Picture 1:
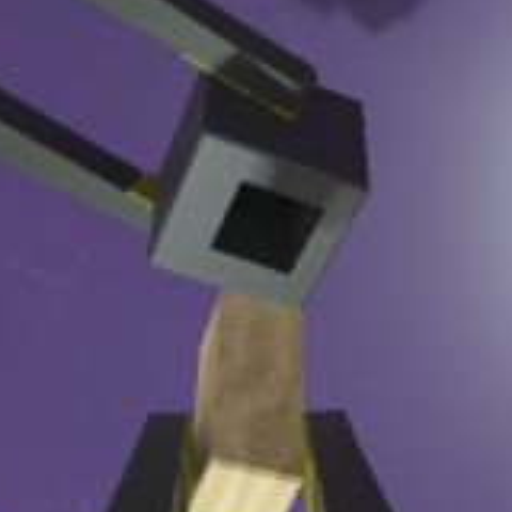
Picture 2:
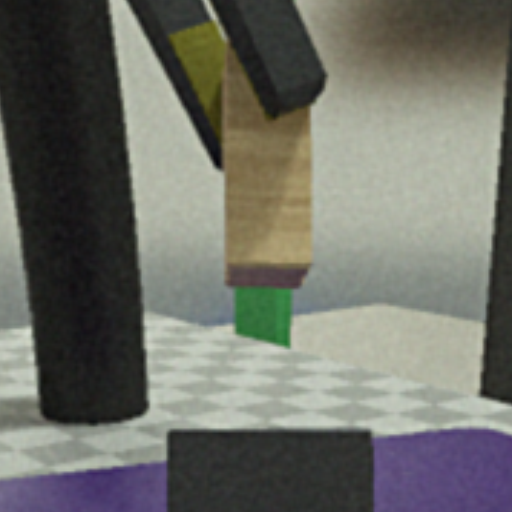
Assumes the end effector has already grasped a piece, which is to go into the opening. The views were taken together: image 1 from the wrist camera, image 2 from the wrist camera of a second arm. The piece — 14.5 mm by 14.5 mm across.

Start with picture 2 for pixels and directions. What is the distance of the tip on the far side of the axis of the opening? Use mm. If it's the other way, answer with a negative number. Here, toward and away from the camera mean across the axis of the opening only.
-2
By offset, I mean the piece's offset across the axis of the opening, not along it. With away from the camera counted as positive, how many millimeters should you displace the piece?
2 mm
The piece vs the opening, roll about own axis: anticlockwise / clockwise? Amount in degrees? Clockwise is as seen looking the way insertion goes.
anticlockwise, 5.3°
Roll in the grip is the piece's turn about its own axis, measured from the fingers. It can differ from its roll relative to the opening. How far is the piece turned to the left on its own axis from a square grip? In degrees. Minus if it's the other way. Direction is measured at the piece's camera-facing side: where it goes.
17.2
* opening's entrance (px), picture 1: [266, 229]
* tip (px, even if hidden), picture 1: [250, 326]
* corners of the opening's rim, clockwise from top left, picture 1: [241, 179], [325, 209], [289, 275], [209, 248]
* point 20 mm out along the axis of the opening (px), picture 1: [264, 295]
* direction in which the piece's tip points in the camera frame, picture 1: [0.03, -0.73, 0.69]
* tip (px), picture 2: [266, 278]
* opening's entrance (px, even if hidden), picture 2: [264, 441]
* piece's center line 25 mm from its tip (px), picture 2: [265, 140]
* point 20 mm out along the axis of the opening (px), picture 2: [263, 331]
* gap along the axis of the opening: 29 mm
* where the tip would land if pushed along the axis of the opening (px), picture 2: [268, 439]
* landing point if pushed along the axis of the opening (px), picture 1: [254, 228]
